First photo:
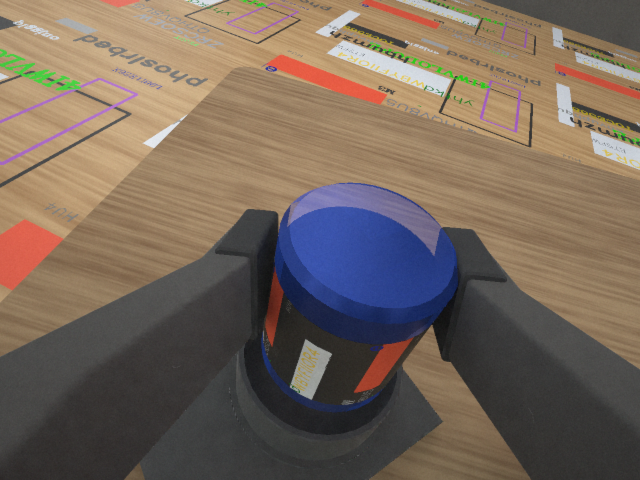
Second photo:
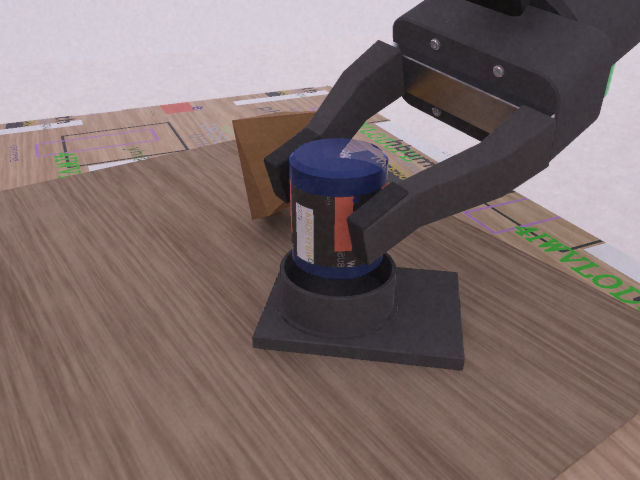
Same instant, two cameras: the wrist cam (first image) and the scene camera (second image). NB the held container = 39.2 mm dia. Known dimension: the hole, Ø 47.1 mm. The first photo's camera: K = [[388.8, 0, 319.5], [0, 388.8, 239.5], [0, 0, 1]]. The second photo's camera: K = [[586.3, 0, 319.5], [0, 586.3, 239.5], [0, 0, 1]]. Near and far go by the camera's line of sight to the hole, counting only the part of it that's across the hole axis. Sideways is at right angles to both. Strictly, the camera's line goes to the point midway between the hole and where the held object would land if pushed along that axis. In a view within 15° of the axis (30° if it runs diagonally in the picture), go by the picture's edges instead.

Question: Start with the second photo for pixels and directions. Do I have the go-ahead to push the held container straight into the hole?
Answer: Yes. It's lined up and straight, so slide it straight in.
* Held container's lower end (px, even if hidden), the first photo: [327, 346]
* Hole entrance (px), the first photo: [322, 351]
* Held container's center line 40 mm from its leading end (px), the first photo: [363, 260]
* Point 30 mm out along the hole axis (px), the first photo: [345, 295]
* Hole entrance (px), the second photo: [337, 265]
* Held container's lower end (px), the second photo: [337, 257]
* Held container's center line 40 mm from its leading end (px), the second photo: [338, 172]
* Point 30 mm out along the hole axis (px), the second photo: [339, 203]
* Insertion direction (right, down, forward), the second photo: [0.00, 0.87, 0.49]
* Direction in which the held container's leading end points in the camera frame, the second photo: [0.00, 0.87, 0.50]
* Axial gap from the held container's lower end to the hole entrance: 4 mm
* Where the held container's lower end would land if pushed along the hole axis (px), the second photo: [337, 264]
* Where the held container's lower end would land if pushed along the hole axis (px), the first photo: [324, 352]
